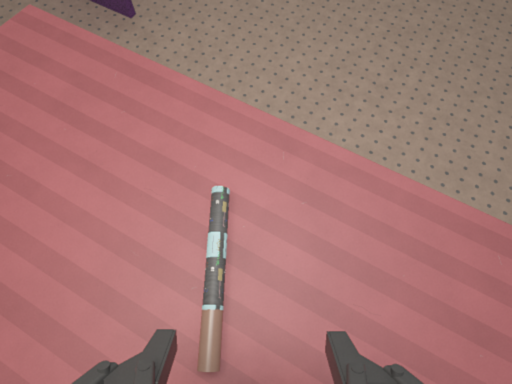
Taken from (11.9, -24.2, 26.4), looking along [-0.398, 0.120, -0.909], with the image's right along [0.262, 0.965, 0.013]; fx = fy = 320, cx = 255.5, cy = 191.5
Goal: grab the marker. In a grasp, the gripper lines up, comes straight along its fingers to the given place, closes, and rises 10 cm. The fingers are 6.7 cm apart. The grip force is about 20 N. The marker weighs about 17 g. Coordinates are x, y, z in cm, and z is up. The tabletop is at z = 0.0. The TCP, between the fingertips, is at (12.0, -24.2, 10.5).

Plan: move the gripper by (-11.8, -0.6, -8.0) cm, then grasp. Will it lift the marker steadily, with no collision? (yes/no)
no

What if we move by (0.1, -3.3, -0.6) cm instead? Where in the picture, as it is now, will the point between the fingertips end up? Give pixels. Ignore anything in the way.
(181, 363)

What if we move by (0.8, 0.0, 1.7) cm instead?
(256, 361)

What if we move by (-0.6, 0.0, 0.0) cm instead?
(247, 325)

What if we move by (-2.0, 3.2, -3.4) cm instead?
(296, 287)
